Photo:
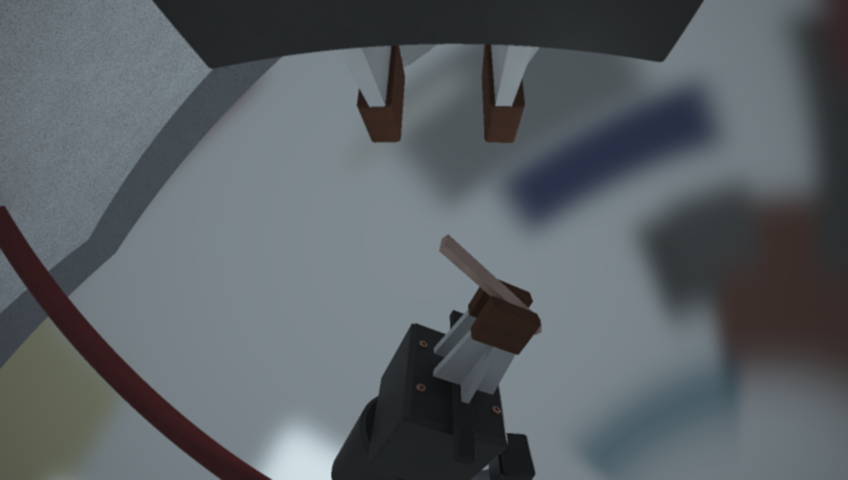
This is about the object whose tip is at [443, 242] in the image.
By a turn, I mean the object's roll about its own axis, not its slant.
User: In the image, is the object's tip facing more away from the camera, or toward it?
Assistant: Toward
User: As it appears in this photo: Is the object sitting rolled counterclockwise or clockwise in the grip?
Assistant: Clockwise
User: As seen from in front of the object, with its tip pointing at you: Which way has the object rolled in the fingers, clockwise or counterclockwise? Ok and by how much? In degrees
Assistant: 14° clockwise
